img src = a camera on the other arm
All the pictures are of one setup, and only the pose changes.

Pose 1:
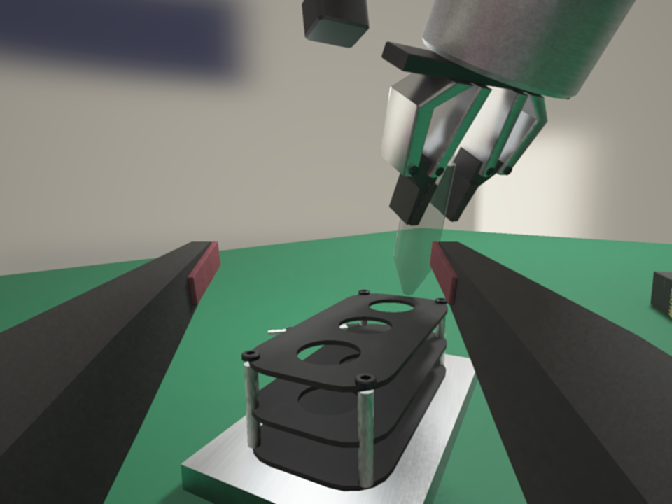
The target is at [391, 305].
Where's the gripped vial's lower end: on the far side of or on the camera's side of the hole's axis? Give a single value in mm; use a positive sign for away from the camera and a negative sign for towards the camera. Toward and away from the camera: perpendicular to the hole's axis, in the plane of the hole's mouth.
21.6
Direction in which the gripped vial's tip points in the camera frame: [-0.11, 0.93, 0.36]

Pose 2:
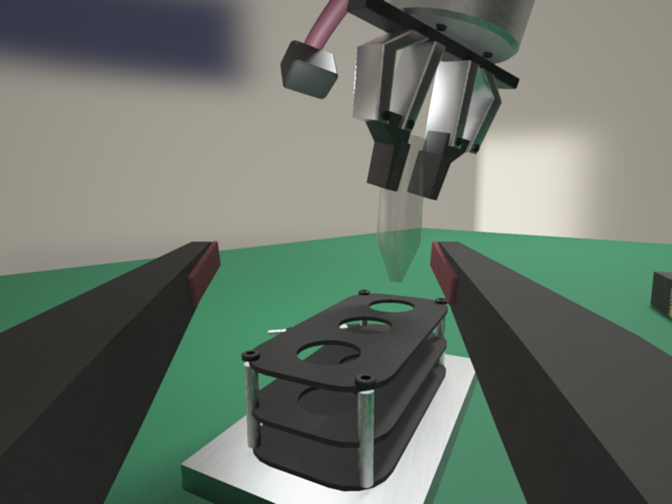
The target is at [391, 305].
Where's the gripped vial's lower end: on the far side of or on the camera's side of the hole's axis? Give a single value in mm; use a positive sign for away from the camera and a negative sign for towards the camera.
3.1
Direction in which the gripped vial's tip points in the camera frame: [-0.07, 1.00, -0.04]

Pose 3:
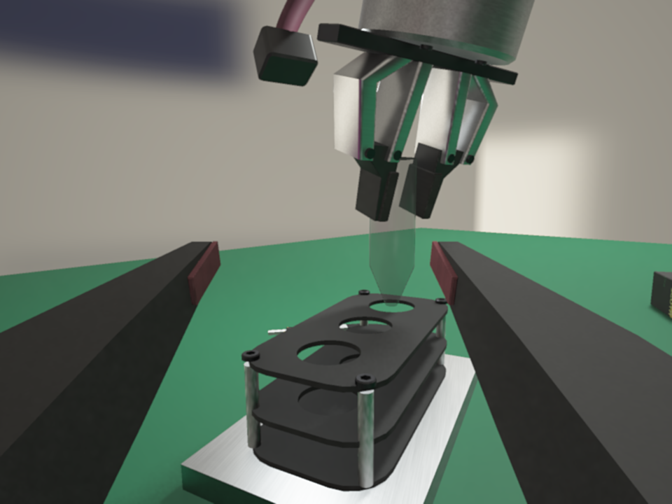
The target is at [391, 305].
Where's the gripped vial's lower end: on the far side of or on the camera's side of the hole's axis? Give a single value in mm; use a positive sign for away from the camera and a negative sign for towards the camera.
0.0
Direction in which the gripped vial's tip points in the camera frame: [0.01, 0.99, 0.14]

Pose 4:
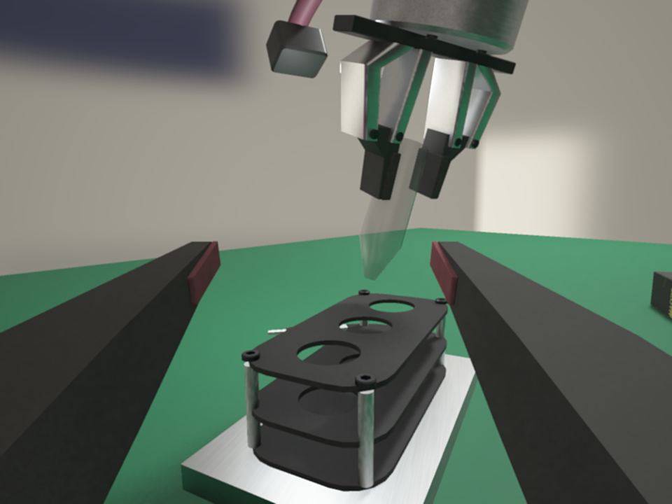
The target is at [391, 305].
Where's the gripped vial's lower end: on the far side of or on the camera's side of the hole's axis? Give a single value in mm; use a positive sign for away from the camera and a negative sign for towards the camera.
4.2
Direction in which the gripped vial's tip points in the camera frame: [-0.28, 0.96, -0.06]

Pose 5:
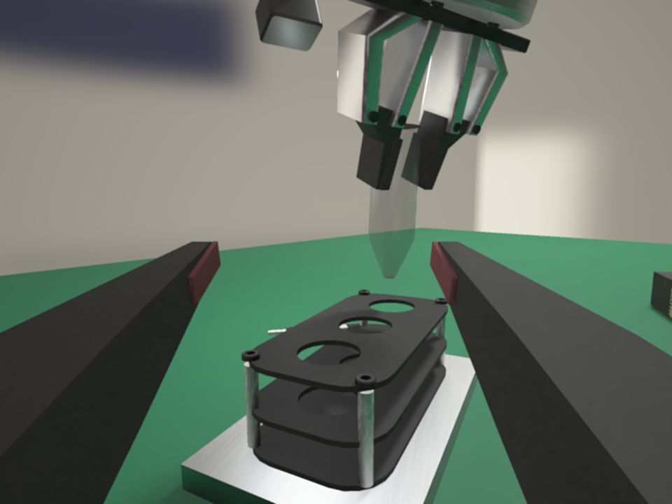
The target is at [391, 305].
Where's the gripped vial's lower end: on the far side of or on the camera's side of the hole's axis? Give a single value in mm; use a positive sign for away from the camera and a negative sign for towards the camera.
-1.8
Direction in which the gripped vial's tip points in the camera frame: [-0.03, 0.99, 0.17]

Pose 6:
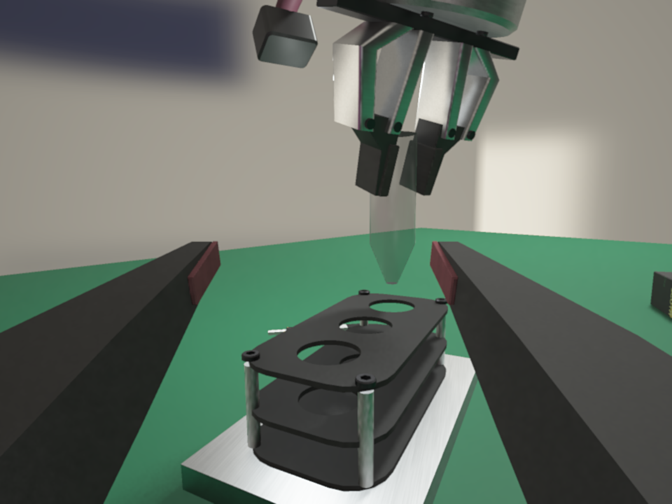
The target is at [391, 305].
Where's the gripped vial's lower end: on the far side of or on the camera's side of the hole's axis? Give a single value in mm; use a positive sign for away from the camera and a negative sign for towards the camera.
0.0
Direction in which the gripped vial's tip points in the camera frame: [0.01, 0.99, 0.15]

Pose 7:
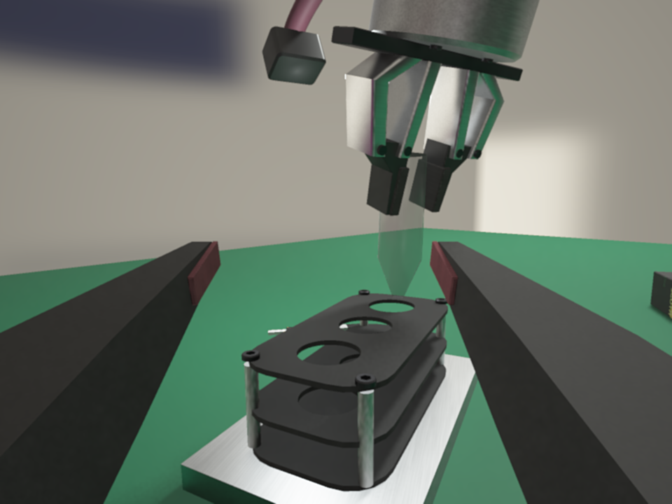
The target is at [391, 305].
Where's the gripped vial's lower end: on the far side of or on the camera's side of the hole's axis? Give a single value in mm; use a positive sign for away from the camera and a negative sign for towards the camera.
7.1
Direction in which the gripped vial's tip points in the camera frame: [-0.02, 0.99, 0.12]
